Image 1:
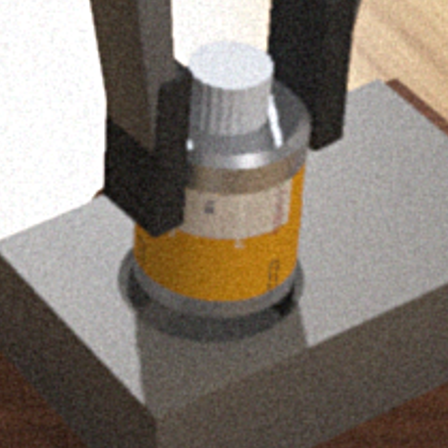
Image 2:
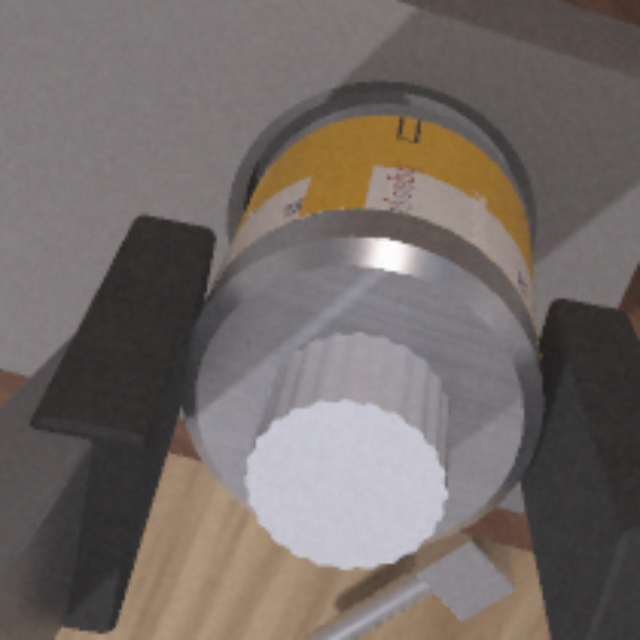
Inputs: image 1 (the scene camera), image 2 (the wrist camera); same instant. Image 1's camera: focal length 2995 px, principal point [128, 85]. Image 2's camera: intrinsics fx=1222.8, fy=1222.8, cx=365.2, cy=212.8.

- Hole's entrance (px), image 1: [210, 278]
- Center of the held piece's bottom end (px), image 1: [213, 272]
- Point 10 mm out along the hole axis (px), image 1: [211, 244]
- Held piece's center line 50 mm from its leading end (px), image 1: [228, 88]
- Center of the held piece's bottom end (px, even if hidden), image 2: [389, 230]
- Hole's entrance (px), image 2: [381, 229]
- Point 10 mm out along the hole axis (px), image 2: [380, 262]
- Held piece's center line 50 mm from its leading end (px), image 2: [352, 447]
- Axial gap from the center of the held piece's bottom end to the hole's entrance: 3.6 mm
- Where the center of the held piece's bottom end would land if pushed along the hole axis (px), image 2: [389, 219]
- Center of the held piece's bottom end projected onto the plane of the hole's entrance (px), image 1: [212, 284]

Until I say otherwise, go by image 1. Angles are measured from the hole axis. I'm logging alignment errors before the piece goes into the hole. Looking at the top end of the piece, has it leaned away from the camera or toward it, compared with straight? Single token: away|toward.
away

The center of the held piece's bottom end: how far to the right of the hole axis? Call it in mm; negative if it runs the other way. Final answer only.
0.5

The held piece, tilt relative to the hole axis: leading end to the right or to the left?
Left

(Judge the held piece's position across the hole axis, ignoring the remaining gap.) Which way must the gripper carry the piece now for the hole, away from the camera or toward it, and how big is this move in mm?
Away from the camera, 1.7 mm.

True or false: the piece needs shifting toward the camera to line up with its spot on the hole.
False
